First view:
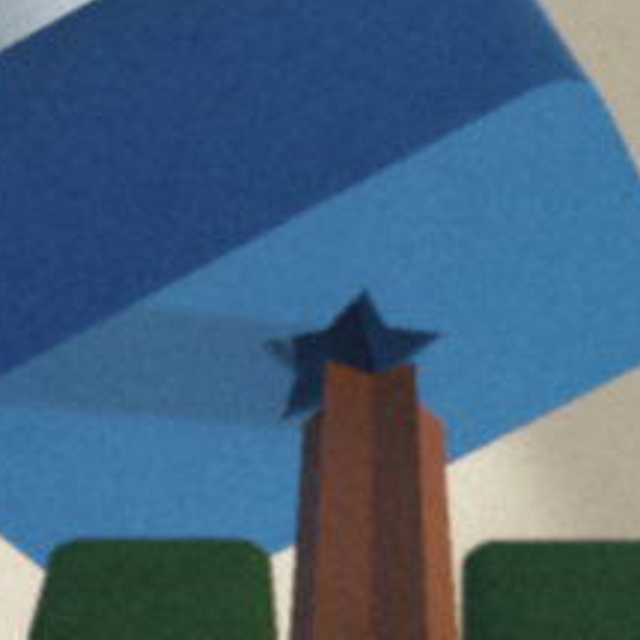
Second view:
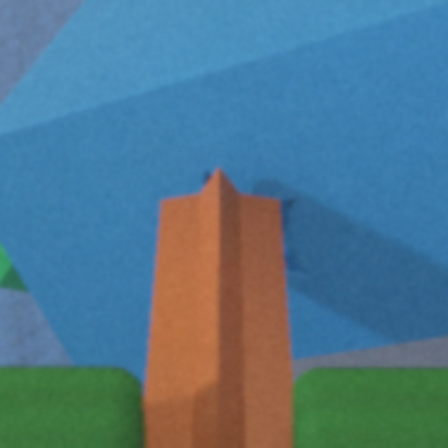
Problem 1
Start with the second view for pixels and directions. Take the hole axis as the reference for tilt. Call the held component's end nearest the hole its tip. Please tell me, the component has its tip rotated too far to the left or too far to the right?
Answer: Too far to the left.
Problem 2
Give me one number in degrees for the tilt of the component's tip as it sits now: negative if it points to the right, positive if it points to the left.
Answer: +14°
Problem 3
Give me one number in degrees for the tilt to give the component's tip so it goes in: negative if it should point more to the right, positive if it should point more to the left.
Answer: -14°
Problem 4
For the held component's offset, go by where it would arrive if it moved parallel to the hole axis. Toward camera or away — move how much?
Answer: 2.6 mm away from the camera.
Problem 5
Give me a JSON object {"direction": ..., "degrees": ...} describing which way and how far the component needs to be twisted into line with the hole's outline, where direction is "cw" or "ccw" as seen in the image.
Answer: {"direction": "ccw", "degrees": 25}
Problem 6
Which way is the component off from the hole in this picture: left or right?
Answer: left
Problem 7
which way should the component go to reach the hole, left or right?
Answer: right
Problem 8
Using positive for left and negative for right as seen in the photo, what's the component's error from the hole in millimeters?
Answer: +2.0 mm
